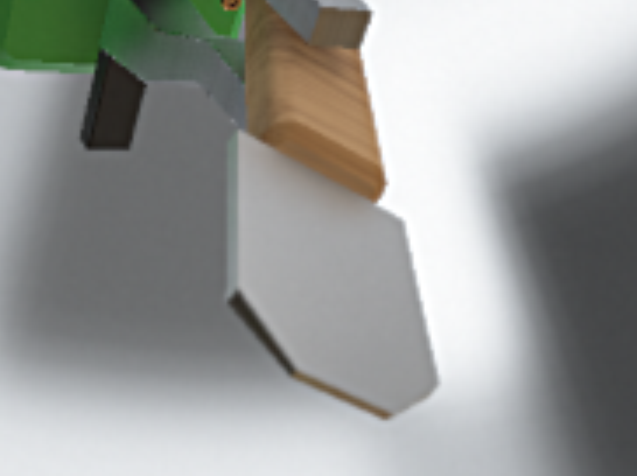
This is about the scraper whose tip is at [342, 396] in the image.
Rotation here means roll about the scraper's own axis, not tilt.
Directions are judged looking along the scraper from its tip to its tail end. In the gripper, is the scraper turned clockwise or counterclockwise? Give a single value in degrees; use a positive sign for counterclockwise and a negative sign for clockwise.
-16
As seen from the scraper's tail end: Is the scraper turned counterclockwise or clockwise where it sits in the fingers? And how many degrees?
16 deg counterclockwise
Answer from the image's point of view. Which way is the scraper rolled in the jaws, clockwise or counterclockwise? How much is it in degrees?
16 deg clockwise
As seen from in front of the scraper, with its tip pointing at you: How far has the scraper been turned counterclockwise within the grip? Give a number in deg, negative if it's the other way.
-16
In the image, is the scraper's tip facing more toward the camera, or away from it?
toward
